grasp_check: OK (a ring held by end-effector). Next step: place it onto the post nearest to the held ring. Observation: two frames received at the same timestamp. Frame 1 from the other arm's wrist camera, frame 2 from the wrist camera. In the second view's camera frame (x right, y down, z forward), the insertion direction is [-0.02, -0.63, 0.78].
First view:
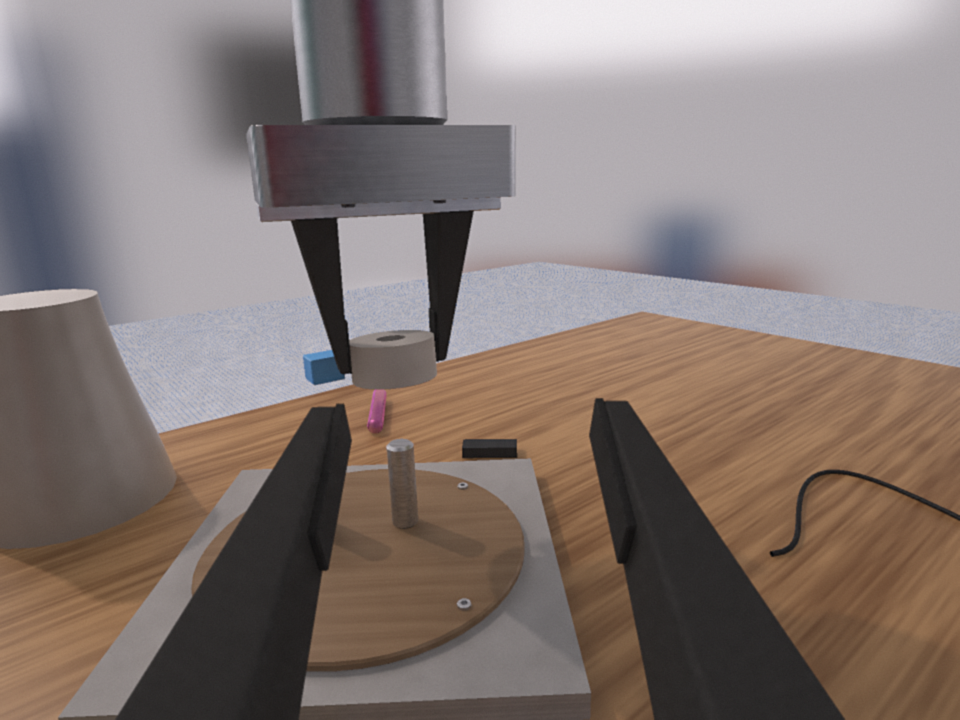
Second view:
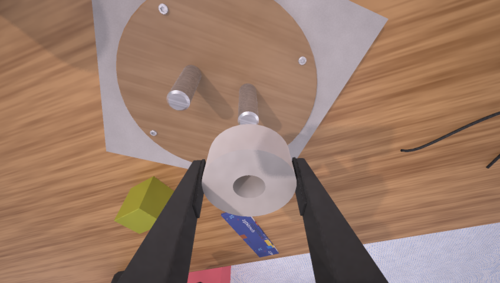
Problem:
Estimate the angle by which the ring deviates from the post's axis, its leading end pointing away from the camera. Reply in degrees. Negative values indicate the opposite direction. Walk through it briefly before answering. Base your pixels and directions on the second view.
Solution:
If it were straight, the ring would be seen about 43° from end-on
It's seen about 39° from end-on
Its tail end leans 43 - 39 = 4° closer to the camera, so its leading end points farther from the camera
Answer: +4
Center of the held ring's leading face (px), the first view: [395, 377]
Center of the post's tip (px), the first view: [399, 443]
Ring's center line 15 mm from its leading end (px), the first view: [391, 343]
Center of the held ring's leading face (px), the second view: [249, 158]
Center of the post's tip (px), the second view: [248, 121]
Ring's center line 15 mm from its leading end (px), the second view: [249, 182]
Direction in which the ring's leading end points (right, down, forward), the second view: [0.00, -0.57, 0.82]
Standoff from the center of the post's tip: 30.7 mm
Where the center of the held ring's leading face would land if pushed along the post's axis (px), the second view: [248, 121]
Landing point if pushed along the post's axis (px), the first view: [399, 442]
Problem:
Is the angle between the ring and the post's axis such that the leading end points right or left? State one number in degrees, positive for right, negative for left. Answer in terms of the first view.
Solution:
+2
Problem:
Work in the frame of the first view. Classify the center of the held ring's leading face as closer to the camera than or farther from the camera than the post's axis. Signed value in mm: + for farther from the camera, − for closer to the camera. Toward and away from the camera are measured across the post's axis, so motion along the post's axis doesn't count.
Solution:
+0.2
